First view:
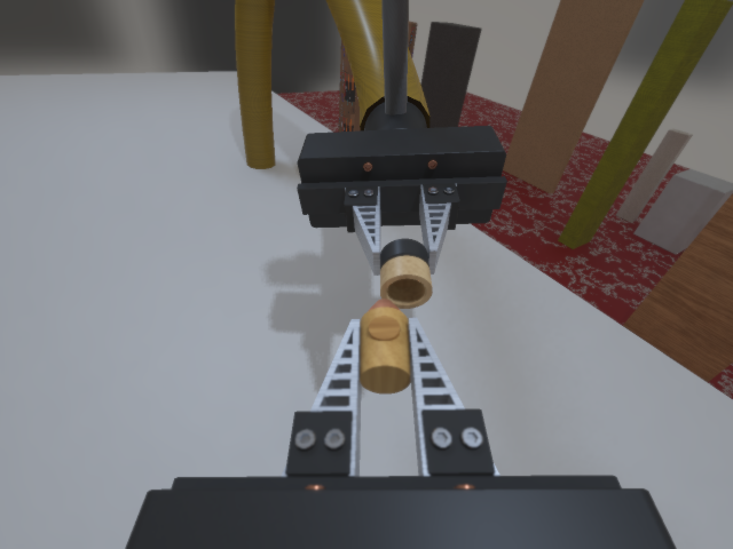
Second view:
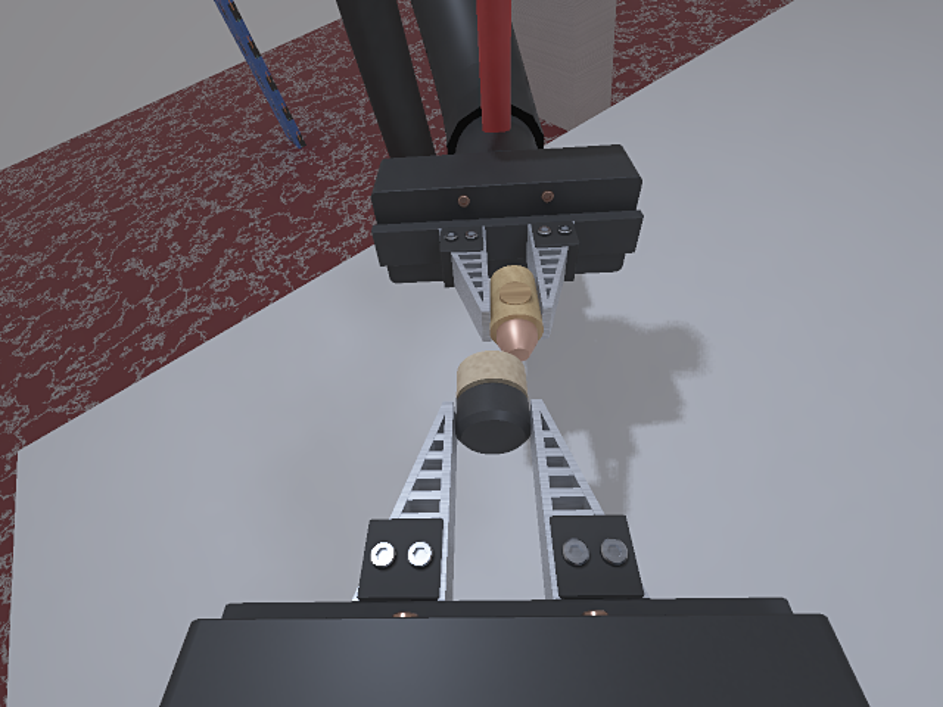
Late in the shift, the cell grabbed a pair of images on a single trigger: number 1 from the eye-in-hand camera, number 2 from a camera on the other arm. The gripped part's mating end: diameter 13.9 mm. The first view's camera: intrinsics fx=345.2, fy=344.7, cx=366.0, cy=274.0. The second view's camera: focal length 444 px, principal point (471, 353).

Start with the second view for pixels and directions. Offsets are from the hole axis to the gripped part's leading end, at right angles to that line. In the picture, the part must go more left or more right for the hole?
More left

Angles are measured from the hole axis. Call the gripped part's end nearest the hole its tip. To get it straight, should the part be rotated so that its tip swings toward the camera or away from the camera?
Toward the camera

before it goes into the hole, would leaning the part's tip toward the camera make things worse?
no
